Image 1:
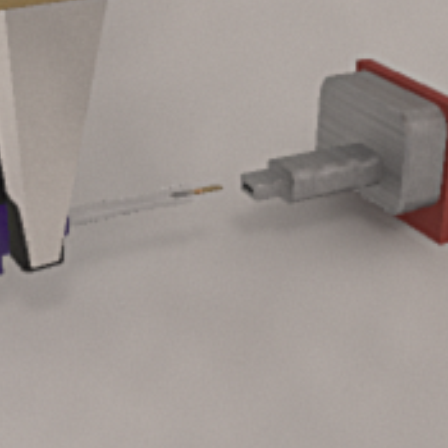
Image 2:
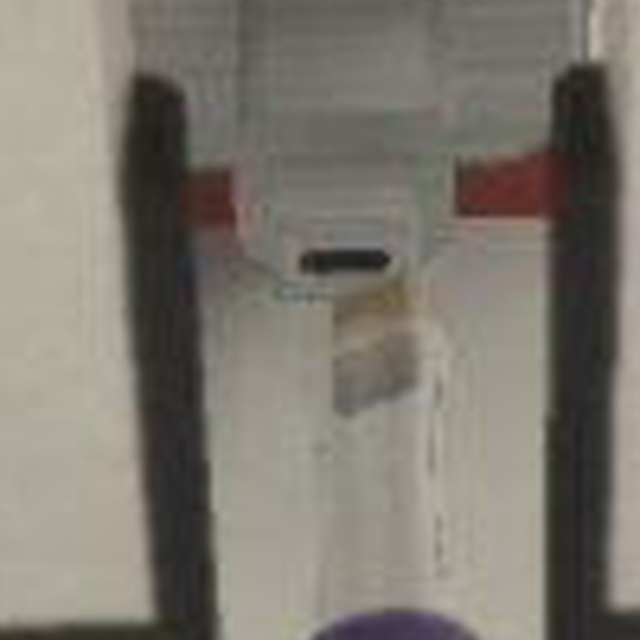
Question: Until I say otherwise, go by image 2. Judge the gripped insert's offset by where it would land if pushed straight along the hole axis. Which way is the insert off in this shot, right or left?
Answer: It's off to the right.
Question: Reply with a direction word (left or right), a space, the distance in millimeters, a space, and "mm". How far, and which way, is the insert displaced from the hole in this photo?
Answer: right 1.3 mm
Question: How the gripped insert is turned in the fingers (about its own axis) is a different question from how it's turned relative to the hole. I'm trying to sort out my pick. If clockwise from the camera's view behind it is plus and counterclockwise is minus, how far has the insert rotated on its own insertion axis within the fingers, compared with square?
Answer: -20°
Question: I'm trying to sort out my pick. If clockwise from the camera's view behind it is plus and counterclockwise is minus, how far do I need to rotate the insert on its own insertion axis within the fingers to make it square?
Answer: 20°
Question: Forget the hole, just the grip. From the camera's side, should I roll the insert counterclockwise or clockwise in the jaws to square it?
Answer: clockwise
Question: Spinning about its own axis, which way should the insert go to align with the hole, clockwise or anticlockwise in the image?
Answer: It should go clockwise.
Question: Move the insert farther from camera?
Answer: Yes
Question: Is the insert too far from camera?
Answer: No
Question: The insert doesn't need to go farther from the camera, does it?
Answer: Yes, it does.
